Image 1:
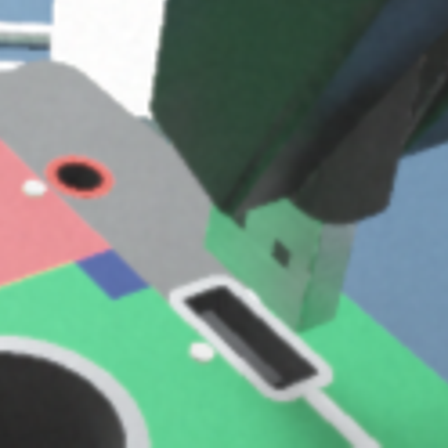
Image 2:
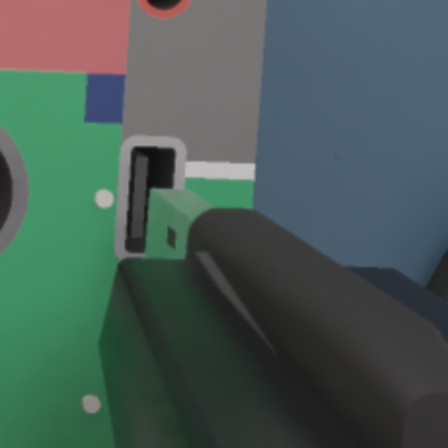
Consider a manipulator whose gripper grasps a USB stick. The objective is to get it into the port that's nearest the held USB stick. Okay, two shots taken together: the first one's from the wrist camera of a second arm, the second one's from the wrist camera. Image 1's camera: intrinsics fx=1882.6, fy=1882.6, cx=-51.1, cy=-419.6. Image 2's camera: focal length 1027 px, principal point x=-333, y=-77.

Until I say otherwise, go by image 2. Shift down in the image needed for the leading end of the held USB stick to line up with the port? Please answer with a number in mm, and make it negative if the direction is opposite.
-2.2

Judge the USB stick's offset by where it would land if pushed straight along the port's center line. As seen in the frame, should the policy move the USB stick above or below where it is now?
Above

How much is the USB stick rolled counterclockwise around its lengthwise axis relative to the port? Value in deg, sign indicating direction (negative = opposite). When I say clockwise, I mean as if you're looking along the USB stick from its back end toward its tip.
0

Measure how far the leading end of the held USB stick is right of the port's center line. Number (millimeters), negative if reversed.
-1.6

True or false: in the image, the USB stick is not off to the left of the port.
False

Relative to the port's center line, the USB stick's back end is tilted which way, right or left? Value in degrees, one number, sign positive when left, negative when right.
0

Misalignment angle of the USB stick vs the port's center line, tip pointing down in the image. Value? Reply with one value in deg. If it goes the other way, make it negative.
-1
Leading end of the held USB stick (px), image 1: x=267, y=283
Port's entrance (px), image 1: x=249, y=336
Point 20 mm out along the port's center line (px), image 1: x=287, y=137
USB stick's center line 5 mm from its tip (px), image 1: x=278, y=234
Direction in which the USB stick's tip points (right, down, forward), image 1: [-0.13, 0.94, 0.31]
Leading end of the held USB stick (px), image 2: x=165, y=241
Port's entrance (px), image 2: x=150, y=200
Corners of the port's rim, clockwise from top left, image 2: x=131, y=145, x=176, y=147, x=169, y=254, x=124, y=252
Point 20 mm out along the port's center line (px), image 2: x=242, y=267
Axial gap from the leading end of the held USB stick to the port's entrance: 7.5 mm
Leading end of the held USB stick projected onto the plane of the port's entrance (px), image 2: x=135, y=218
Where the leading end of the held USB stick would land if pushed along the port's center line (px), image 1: x=253, y=357
